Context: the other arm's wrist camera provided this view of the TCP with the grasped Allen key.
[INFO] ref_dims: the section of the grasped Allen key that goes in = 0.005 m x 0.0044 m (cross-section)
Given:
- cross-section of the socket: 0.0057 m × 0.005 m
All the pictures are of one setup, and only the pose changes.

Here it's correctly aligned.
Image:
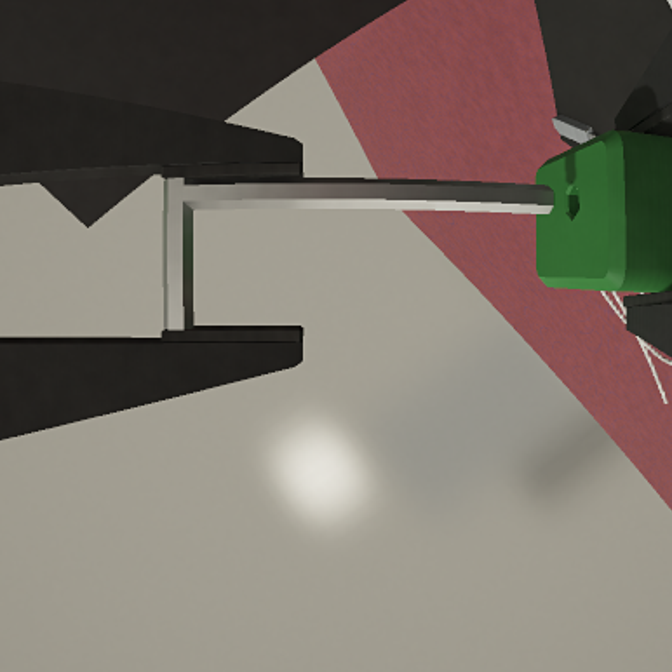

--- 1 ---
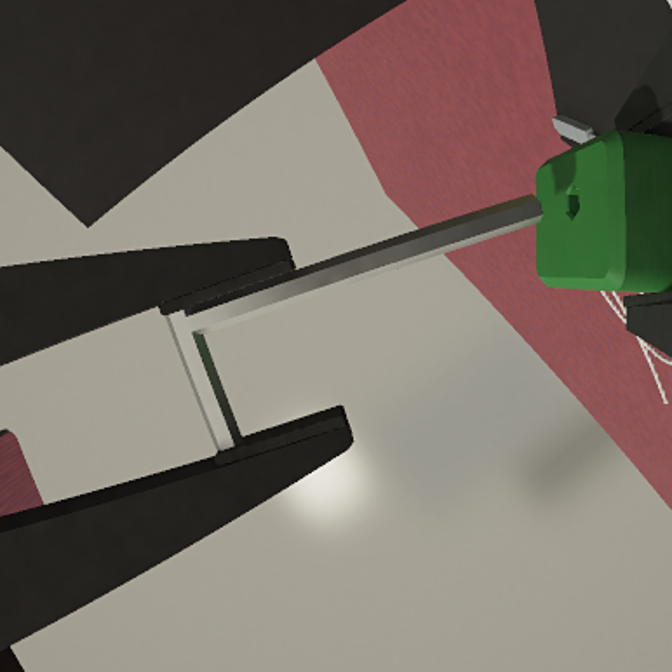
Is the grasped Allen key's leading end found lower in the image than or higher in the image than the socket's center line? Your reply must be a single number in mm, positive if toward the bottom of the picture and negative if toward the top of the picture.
1.4

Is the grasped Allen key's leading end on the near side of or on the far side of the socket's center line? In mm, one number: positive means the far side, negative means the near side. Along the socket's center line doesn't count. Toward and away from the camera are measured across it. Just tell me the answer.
-0.5

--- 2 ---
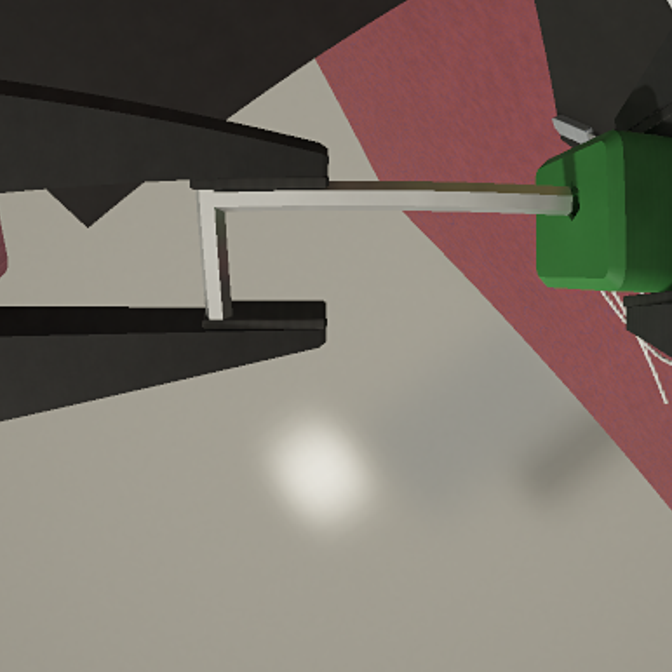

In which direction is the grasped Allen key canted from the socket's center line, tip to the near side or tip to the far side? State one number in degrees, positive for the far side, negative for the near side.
-6.2

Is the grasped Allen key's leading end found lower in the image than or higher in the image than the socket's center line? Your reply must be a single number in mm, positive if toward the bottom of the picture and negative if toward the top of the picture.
0.0

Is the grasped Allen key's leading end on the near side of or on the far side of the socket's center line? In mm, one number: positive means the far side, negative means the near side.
0.0

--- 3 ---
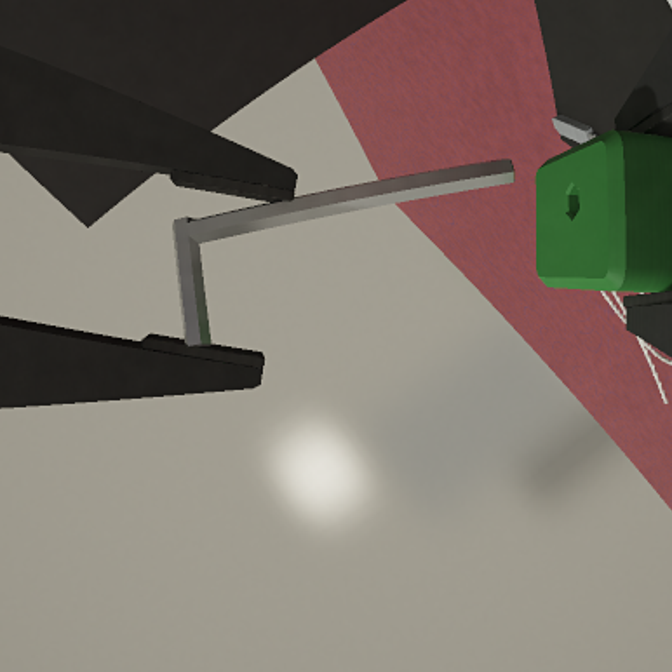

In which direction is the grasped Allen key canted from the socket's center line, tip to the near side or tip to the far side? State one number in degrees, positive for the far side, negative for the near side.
-4.8

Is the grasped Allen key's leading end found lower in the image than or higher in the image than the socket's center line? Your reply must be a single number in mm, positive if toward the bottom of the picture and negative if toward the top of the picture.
-4.9

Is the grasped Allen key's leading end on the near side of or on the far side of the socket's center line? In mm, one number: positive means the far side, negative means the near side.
10.3

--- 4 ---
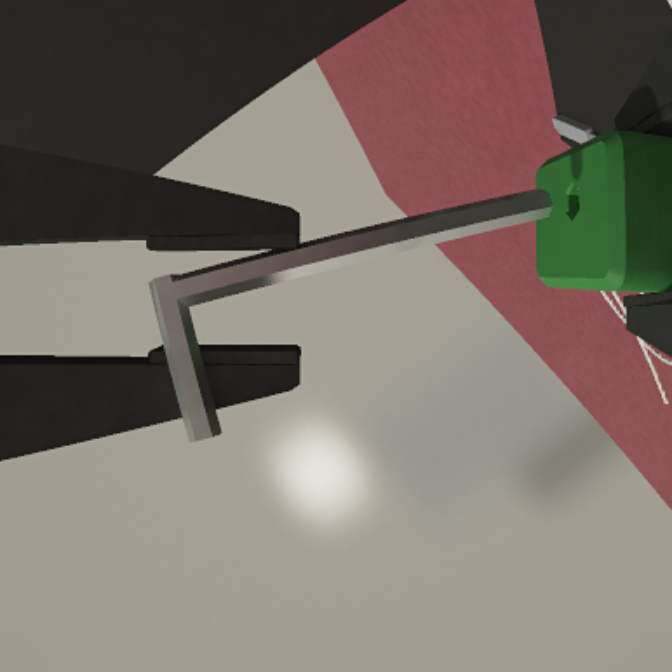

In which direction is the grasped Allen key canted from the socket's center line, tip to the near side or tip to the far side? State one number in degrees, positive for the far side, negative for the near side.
8.2

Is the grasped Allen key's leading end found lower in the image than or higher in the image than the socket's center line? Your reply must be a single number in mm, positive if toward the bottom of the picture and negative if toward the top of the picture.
0.4

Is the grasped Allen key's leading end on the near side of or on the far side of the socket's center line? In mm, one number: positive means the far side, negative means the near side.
-2.5

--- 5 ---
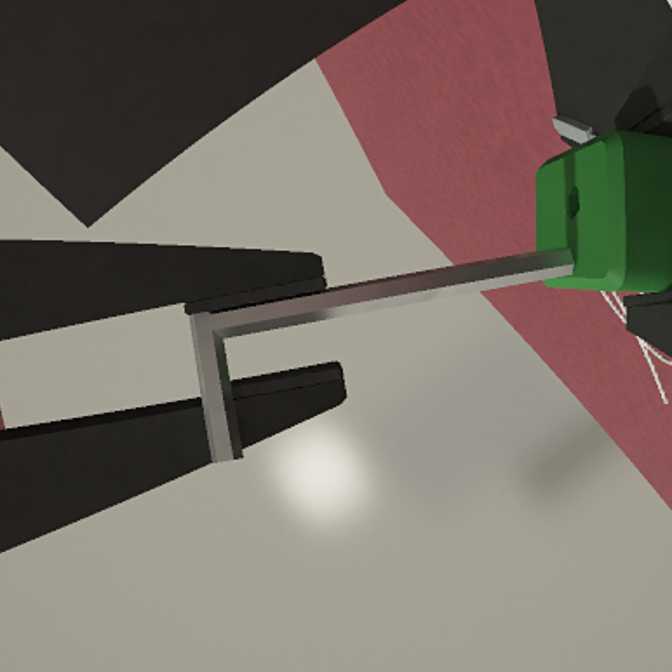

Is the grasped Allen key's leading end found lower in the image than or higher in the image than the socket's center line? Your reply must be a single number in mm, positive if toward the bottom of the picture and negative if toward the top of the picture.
10.1

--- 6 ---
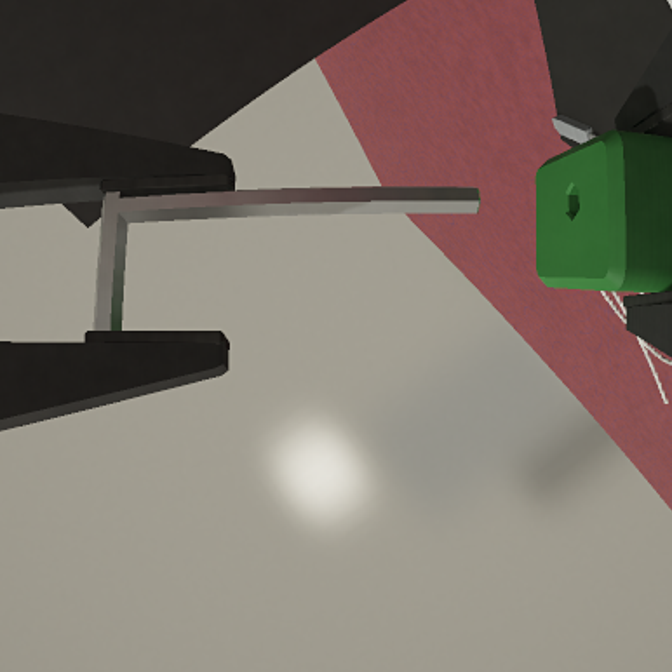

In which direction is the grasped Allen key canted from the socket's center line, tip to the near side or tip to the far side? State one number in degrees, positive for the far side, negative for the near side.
0.0

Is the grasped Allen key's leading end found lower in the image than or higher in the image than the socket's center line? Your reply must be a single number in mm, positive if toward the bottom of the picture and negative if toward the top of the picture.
0.6

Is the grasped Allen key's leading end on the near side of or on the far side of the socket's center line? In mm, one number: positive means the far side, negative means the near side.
3.6

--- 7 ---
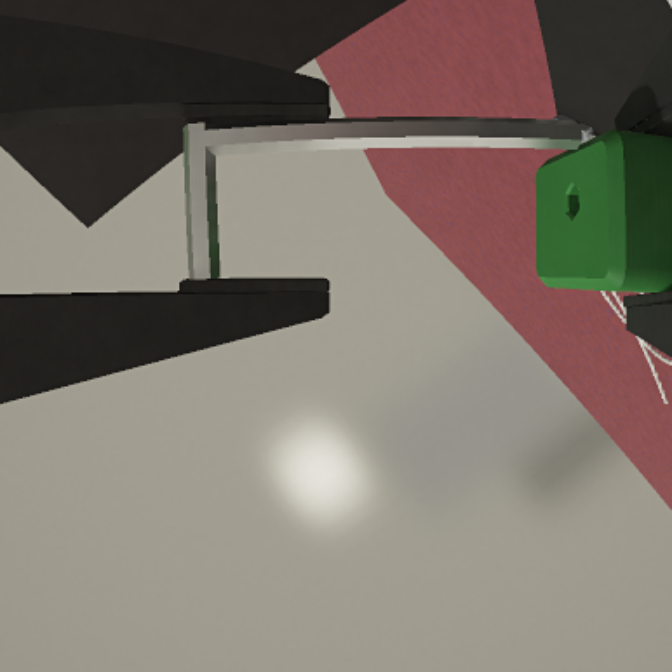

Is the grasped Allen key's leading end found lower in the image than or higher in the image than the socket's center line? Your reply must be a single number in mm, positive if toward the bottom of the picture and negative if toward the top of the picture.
-11.3

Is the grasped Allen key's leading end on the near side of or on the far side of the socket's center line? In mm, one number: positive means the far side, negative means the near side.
-1.5
